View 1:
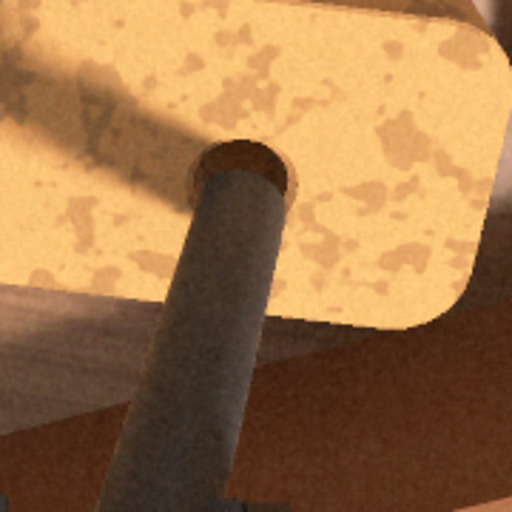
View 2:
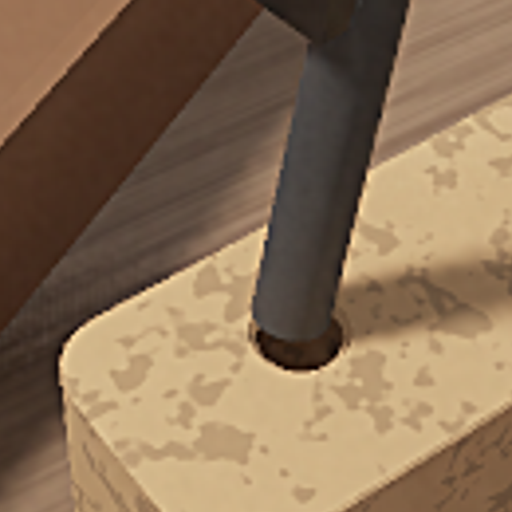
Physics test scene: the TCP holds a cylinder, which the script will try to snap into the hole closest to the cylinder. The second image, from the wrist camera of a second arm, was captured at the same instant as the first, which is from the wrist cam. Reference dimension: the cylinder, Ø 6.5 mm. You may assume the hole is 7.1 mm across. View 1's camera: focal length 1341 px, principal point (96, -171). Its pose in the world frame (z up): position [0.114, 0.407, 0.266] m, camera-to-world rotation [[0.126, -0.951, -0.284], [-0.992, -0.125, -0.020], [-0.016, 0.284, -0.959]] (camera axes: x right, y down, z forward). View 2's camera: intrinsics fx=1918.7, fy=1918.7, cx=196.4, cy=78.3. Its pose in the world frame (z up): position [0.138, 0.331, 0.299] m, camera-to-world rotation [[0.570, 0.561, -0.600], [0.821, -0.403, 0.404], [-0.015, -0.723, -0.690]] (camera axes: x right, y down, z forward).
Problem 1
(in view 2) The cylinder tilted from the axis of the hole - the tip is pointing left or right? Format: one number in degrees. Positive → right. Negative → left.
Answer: -9
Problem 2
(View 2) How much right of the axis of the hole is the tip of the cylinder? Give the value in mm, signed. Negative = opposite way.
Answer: -1
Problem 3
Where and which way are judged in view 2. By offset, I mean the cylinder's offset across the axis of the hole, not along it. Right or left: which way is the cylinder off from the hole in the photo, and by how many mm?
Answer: Left, 1 mm
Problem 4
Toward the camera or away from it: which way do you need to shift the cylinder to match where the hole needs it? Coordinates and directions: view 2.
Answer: Toward
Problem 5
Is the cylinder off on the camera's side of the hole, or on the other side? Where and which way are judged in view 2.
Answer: the other side
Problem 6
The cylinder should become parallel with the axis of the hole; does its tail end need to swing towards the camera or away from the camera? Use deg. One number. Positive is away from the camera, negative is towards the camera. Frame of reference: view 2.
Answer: -11
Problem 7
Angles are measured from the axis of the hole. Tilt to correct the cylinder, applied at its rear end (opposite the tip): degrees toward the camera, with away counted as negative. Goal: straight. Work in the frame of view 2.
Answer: 11°
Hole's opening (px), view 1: (241, 186)
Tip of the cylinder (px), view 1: (243, 206)
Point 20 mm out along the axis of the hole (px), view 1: (270, 366)
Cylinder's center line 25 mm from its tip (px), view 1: (176, 448)
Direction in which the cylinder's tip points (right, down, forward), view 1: [0.25, -0.29, 0.92]
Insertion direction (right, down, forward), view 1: [0.02, -0.28, 0.96]
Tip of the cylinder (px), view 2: (289, 317)
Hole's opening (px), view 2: (300, 331)
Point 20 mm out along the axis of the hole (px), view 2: (306, 158)
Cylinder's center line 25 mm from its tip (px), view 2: (350, 59)
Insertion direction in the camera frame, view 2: [0.02, 0.72, 0.69]
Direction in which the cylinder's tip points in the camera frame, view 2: [-0.15, 0.82, 0.55]
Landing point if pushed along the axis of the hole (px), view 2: (289, 324)
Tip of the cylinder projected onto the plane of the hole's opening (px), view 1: (242, 199)
